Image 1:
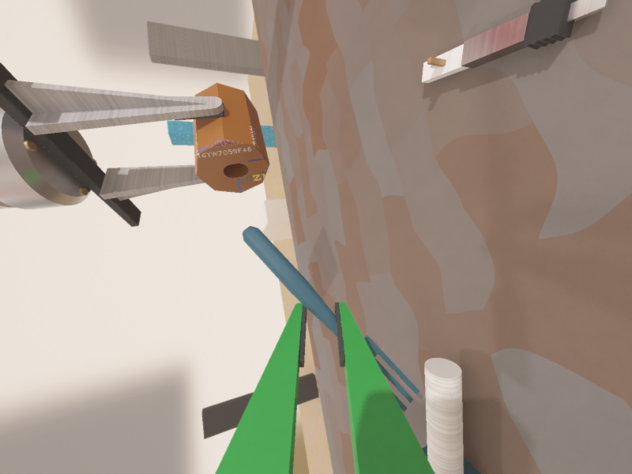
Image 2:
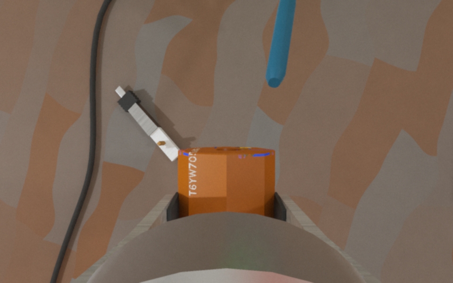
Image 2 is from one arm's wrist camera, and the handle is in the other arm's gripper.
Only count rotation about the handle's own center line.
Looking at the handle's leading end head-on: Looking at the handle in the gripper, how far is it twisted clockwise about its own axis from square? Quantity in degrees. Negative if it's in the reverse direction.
-9.8
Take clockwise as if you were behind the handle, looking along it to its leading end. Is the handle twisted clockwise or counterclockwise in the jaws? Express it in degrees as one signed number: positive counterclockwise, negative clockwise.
-9.8
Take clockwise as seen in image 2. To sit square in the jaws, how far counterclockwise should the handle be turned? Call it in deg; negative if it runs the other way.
-9.8
